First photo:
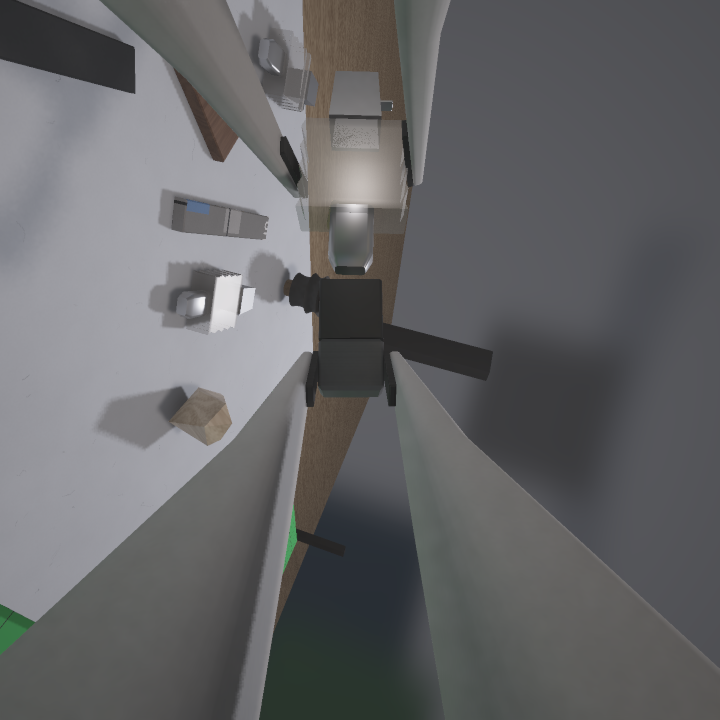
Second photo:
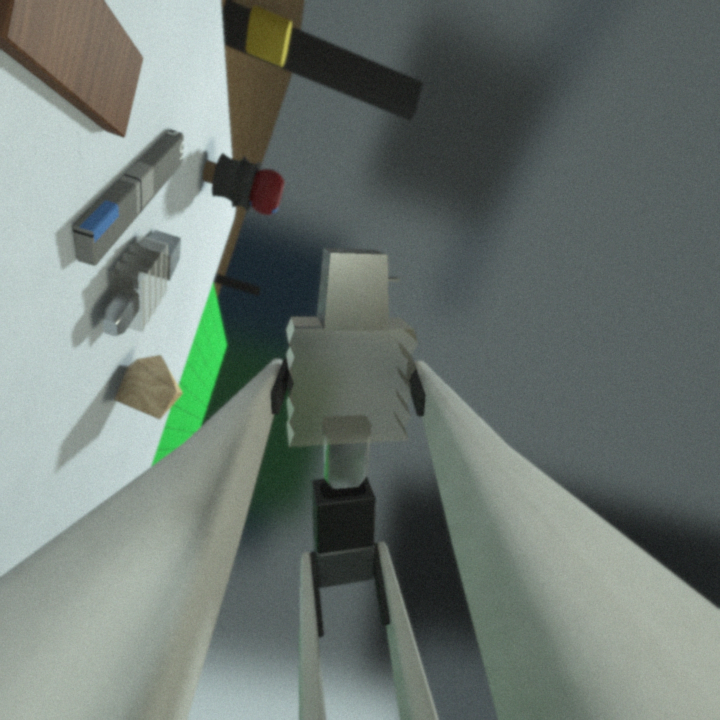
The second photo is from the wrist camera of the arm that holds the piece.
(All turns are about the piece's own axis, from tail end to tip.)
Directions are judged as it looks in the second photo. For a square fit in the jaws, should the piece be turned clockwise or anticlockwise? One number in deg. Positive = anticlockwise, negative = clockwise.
-10
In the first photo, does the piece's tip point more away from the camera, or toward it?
Toward
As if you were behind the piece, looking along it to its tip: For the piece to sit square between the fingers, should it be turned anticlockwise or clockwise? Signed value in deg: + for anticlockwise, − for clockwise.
-10
